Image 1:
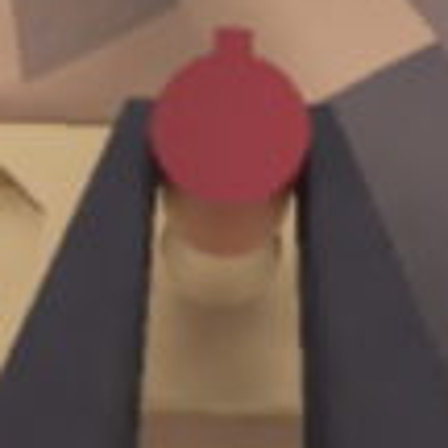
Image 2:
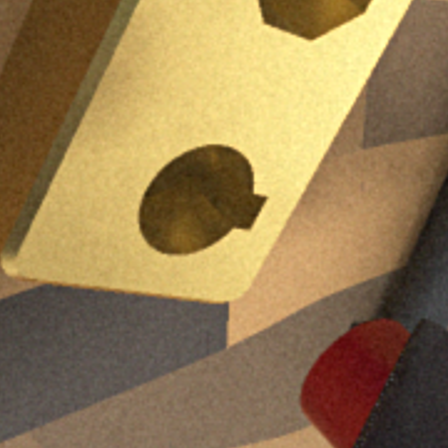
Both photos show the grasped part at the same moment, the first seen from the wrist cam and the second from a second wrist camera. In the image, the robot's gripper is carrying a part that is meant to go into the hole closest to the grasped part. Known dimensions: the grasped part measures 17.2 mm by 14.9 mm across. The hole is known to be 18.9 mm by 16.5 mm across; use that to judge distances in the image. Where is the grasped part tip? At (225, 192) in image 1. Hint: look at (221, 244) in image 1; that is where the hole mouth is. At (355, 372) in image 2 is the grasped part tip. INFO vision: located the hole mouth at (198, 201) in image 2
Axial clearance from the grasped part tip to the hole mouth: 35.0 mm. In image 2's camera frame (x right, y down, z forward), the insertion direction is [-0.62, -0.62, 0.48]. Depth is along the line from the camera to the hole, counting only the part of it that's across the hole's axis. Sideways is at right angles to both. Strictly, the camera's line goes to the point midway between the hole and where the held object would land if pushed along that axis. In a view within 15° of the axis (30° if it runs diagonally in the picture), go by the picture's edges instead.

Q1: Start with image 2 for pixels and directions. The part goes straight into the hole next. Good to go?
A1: Yes. It's lined up and straight, so guide it straight in.
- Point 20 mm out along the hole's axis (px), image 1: (223, 215)
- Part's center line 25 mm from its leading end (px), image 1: (229, 137)
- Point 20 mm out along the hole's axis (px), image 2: (285, 294)
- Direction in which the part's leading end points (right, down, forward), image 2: [-0.62, -0.61, 0.48]
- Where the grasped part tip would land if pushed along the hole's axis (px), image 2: (195, 201)
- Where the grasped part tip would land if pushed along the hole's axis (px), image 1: (221, 247)
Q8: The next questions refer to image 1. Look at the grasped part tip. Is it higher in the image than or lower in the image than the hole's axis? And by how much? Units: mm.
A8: Lower, 0.4 mm
